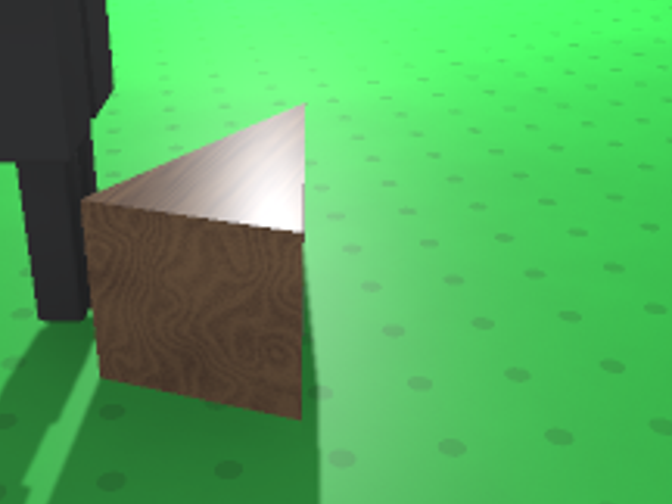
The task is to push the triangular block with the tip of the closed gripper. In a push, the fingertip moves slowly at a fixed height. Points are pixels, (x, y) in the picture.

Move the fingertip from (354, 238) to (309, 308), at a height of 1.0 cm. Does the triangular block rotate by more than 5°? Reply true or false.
false
